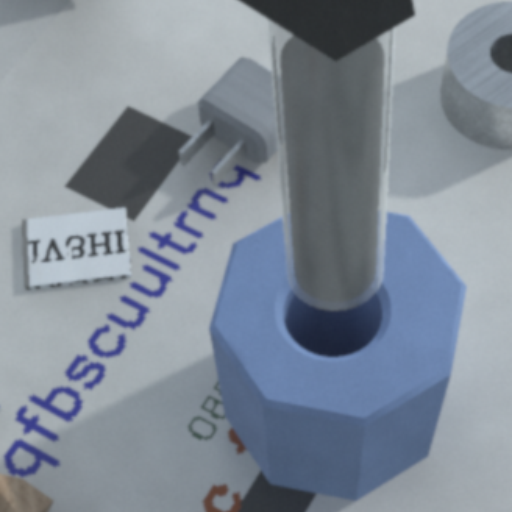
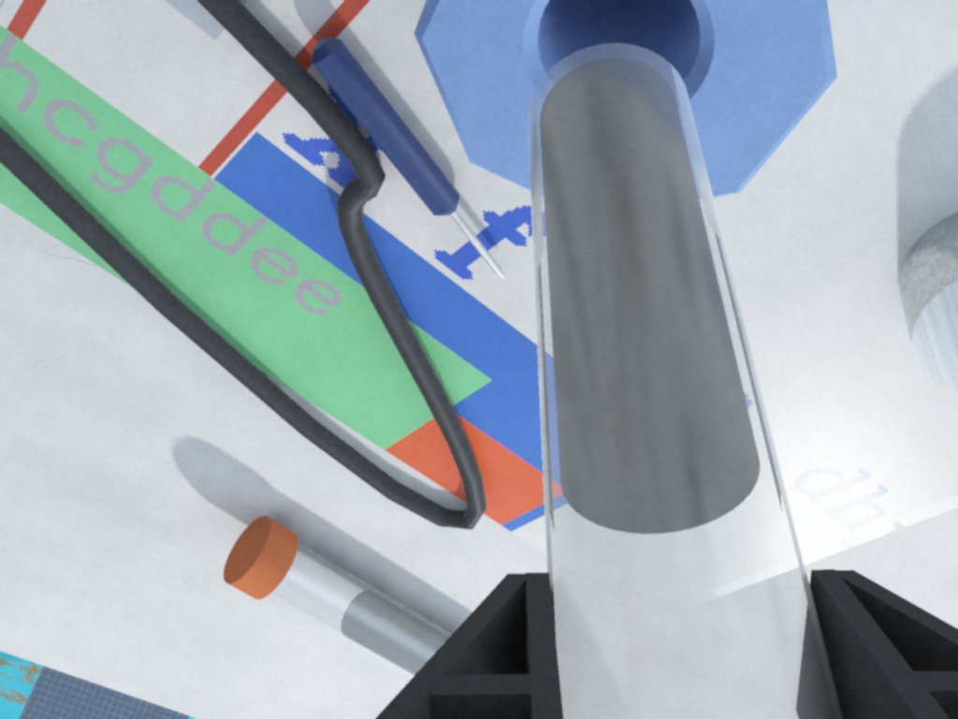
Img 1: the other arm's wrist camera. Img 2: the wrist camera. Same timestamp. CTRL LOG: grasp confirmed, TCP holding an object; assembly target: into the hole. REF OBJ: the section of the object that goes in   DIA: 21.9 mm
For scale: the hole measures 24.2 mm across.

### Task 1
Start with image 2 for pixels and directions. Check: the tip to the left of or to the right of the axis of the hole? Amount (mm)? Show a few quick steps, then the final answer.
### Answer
Tip at (607, 112), hole at (617, 48)
Gap along the axis ≈ 17.4 mm
Pushed straight in, it lands at (613, 48)
Its miss has a component of 4.1 px left
Scale that way ≈ 6.78 px/mm
Offset = 4.1 / 6.78 = 0.6 mm
Answer: 0.6 mm left
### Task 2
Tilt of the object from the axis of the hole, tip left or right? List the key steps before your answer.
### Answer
Tip at (607, 112)
50 mm back along its center line: (645, 383)
If it were straight, that would be at (582, 380)
The difference has a component of 63.1 px right
At about 9.83 px/mm, that's 63.1 / 9.83 = 6.4 mm
Its back end leans asin(6.4 / 50) = 7° that way, so its tip points left
Answer: Left
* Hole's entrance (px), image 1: (332, 308)
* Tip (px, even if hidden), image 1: (335, 273)
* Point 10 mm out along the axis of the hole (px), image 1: (333, 288)
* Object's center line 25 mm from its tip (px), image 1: (334, 199)
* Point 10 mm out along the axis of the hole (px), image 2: (614, 84)
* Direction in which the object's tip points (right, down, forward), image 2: [0.01, -0.72, 0.69]
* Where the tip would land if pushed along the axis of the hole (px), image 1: (333, 311)
